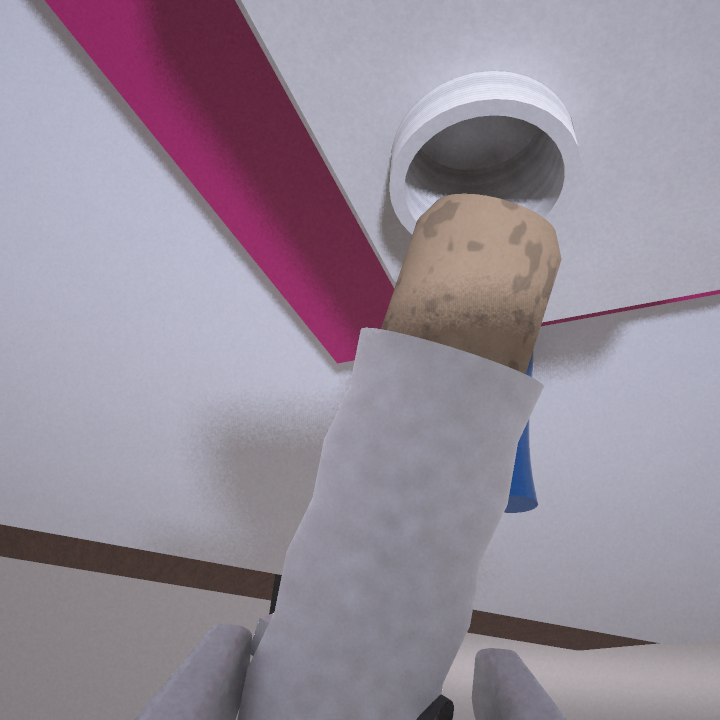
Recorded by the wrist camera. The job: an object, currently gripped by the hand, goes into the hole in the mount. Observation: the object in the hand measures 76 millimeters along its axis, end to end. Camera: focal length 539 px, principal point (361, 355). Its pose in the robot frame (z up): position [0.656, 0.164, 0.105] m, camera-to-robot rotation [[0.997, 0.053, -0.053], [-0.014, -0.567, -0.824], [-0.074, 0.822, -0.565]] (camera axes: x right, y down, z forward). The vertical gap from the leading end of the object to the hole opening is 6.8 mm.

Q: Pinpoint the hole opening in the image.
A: (482, 188)

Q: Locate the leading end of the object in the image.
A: (493, 223)

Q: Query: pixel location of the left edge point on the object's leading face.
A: (434, 210)

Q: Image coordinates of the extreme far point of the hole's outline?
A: (487, 244)

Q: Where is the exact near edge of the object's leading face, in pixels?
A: (479, 194)

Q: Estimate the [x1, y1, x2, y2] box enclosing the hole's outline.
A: [404, 115, 564, 245]

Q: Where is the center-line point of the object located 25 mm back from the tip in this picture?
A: (426, 428)

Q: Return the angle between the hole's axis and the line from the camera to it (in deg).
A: 39

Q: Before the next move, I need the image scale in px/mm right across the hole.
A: 8.3

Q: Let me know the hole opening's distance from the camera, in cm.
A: 7.2 cm

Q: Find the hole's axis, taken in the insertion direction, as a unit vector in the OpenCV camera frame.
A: [0.07, -0.82, 0.56]

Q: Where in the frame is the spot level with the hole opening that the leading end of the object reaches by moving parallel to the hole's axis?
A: (489, 185)

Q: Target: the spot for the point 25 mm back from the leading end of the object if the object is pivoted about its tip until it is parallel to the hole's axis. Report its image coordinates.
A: (511, 413)

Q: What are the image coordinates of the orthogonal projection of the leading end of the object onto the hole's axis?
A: (485, 225)

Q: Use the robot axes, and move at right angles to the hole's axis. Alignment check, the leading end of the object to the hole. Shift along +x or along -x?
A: -x

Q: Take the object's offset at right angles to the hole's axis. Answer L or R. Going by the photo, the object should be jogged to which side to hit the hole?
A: L

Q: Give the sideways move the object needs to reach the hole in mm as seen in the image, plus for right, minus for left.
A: -0.9 mm

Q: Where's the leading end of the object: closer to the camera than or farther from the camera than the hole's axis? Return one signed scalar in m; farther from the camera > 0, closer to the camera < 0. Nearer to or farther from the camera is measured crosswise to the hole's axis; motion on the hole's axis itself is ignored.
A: -0.0002

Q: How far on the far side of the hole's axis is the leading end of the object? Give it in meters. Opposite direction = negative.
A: -0.0002

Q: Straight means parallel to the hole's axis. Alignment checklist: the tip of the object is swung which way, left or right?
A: right

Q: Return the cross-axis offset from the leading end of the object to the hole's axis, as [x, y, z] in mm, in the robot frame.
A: [-0.8, -0.5, 0.0]

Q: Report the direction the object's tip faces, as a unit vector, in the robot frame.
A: [0.26, 0.48, -0.84]

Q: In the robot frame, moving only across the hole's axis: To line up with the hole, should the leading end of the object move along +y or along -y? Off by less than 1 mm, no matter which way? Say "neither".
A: neither

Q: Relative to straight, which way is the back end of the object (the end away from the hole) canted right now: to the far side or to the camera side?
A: Far side

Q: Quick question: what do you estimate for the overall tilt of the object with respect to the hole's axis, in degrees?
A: 33
